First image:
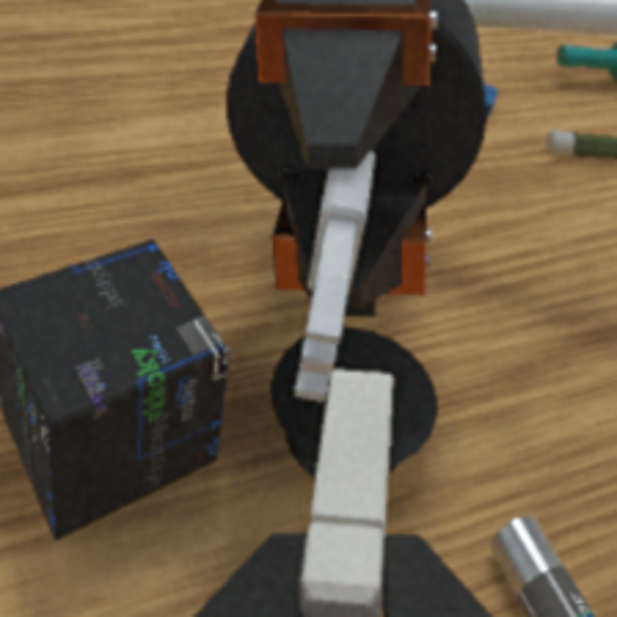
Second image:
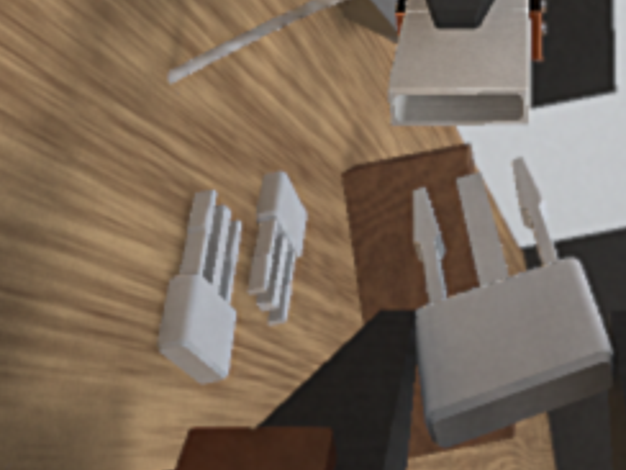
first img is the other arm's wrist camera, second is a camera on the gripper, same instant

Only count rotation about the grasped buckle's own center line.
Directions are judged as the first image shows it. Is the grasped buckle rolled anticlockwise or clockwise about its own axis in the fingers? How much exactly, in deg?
clockwise, 11 degrees
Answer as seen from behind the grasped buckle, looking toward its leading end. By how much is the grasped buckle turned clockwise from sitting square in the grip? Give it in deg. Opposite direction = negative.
-11
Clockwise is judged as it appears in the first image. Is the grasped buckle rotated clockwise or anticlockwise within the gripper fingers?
clockwise
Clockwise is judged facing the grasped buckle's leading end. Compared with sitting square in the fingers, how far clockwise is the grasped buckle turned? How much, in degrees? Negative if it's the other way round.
11
